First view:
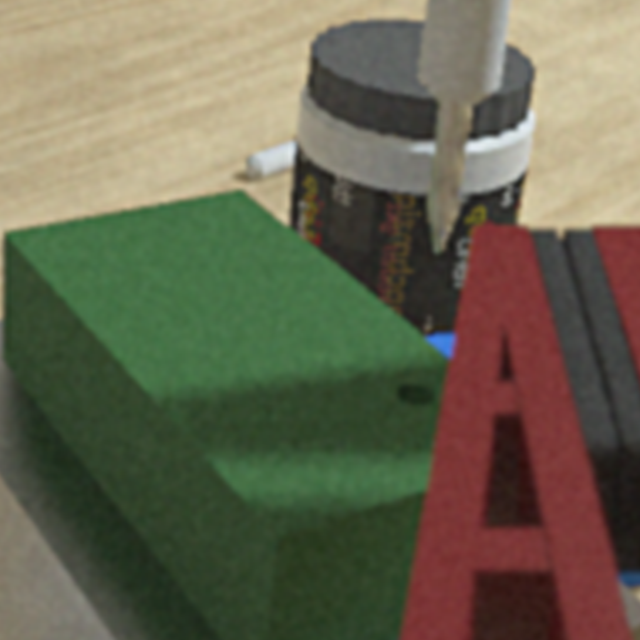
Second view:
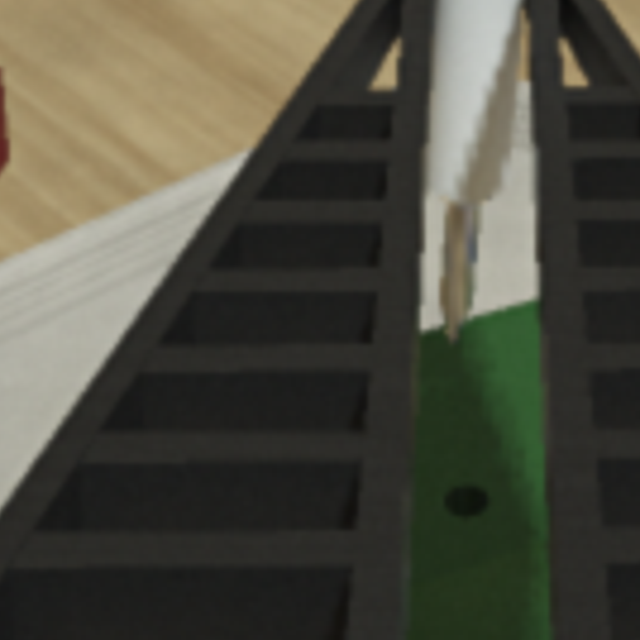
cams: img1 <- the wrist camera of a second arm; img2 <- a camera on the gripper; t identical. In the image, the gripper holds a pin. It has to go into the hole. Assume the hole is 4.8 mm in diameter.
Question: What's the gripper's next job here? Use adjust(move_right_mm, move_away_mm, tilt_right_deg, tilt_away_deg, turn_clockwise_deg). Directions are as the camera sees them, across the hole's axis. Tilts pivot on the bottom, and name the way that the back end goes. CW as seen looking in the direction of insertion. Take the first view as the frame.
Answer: adjust(-0.3, 1.4, 1, -4, 0)

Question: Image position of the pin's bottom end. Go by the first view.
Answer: (437,251)

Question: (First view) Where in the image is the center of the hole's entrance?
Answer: (415,394)

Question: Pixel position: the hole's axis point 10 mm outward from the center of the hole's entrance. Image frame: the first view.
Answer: (425,320)

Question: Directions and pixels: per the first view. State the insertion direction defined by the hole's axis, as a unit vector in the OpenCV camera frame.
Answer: [-0.09, 0.91, 0.41]

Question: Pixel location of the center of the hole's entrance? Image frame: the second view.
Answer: (466,501)

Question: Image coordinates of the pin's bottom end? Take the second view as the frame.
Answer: (452,343)

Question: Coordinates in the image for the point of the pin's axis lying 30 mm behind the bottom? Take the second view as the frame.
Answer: (472,89)

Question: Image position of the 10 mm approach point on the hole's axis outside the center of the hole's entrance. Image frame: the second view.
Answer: (466,423)

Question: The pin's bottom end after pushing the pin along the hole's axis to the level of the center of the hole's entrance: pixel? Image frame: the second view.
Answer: (453,500)

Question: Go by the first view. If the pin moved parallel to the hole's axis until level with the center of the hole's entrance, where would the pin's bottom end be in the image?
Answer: (417,401)

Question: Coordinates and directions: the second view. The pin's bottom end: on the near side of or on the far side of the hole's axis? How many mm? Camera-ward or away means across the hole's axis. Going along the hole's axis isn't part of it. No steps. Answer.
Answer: 0 mm

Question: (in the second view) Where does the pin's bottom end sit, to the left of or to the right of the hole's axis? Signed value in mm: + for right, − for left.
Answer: -1
